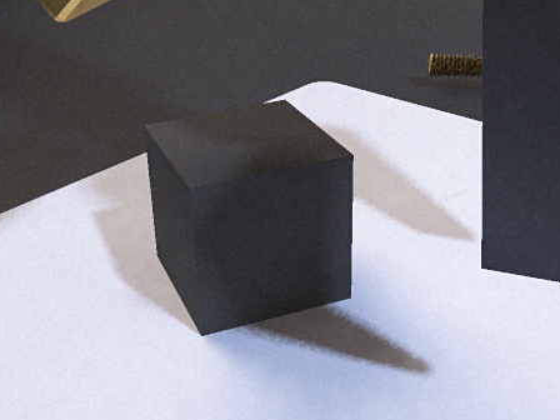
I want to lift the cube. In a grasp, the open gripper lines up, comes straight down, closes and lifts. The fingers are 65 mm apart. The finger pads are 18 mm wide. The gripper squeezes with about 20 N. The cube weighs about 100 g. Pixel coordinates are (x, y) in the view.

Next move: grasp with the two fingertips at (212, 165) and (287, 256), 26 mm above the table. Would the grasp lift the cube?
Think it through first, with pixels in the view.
Way in: clear.
The fingers overlap it by 23 mm from their tips.
Width at the pads: 48 mm
Once gripped, the pads press on it head-on.
Weight: about 100 g
Center of mass: (246, 210), 0 mm horizontally from the middle of where it's gripped
The pads can hold that.
Answer: Yes
